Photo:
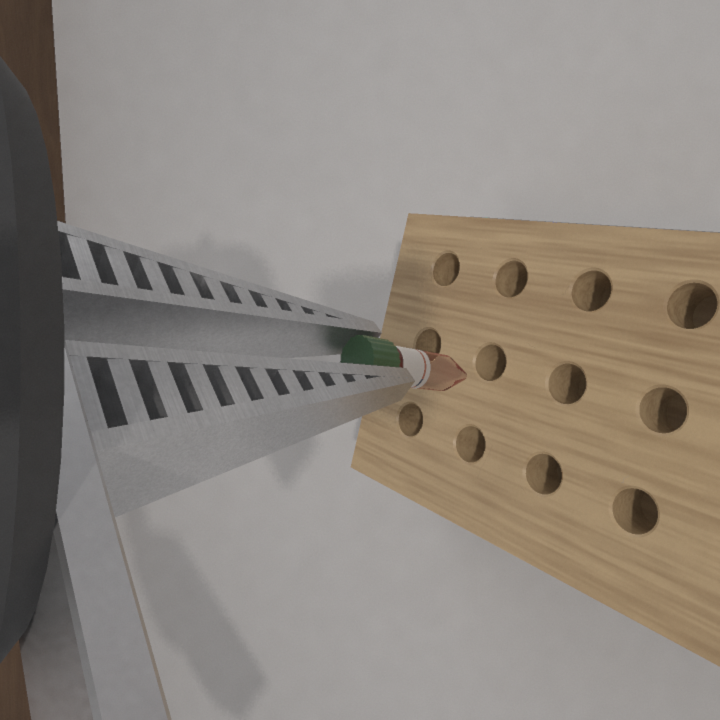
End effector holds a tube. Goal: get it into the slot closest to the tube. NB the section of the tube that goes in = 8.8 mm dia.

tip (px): [463, 375]
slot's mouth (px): [489, 362]
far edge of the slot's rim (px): [474, 360]
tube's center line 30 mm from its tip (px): [374, 363]
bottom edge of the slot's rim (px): [486, 380]
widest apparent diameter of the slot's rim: 37 px
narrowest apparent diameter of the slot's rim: 30 px
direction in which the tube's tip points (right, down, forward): [0.75, 0.11, 0.66]

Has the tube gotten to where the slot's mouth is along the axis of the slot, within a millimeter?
no
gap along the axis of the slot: 7.5 mm
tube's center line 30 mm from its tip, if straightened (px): [377, 364]
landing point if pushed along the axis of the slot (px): [481, 378]

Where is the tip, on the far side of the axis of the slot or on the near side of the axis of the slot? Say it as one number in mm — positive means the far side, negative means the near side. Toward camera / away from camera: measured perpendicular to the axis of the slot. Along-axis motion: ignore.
+1.7

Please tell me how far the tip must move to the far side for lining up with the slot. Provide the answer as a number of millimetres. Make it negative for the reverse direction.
-1.7

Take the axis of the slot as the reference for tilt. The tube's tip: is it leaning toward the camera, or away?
toward

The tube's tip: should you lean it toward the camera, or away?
away

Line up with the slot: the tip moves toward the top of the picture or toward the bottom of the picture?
up

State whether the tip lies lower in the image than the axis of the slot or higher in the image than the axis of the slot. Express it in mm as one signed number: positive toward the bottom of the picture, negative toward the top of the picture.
+4.2
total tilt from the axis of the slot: 2°
